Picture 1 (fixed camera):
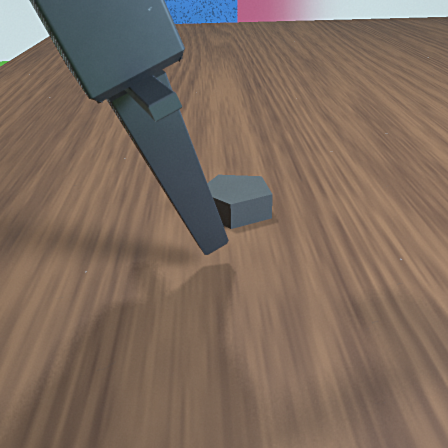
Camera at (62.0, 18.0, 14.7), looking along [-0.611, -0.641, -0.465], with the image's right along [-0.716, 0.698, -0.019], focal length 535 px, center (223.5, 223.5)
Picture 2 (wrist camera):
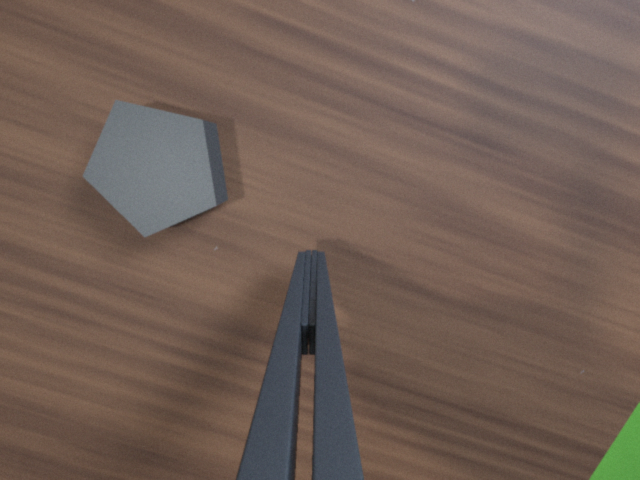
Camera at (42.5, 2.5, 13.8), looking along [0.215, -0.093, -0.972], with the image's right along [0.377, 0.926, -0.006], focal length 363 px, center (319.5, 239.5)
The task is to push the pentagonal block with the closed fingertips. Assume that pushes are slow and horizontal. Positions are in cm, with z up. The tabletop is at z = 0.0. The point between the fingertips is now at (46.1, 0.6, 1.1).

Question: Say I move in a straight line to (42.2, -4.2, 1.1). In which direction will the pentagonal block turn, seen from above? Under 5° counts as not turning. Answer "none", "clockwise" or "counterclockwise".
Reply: clockwise

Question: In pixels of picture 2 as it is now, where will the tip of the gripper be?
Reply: (144, 216)

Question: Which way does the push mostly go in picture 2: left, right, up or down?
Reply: left

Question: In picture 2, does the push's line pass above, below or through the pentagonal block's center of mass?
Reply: Below it

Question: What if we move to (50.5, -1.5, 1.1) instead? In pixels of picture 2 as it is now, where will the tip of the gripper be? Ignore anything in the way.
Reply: (305, 381)
